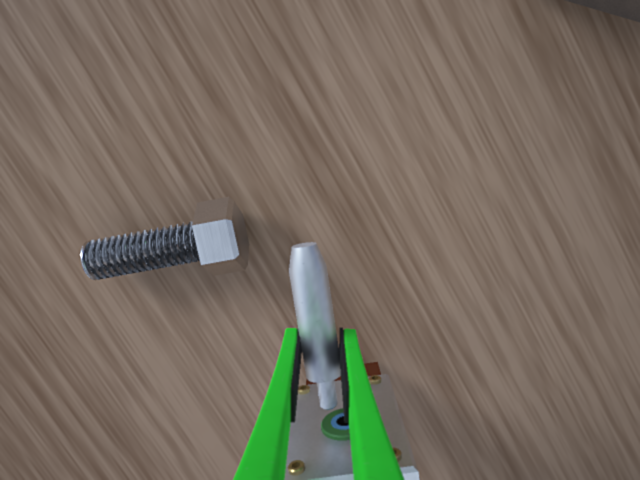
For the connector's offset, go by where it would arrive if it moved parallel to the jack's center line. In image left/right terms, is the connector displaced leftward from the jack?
Yes
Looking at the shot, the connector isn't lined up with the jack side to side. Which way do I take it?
Right
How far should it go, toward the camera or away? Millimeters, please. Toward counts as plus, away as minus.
+3 mm
